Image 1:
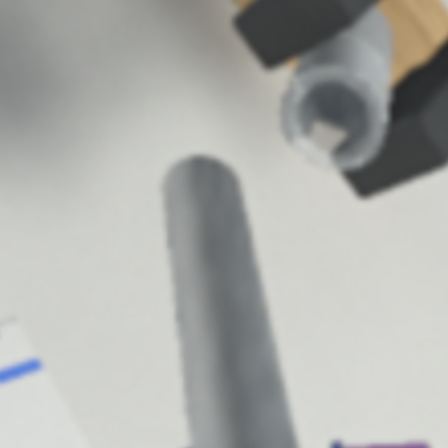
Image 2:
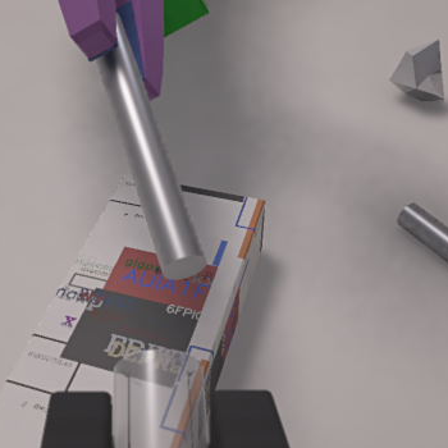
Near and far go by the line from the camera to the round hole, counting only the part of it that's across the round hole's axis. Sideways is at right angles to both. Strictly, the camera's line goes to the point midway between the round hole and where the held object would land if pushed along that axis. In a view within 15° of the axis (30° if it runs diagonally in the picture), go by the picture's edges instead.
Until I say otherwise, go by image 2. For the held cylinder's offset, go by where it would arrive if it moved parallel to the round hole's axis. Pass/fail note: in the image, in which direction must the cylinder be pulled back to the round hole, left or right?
Left
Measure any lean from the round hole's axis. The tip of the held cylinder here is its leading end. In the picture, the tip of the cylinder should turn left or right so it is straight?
left
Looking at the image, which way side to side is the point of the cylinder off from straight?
Right
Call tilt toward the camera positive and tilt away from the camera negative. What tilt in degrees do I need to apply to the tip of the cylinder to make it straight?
+6°
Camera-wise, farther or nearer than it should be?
Farther
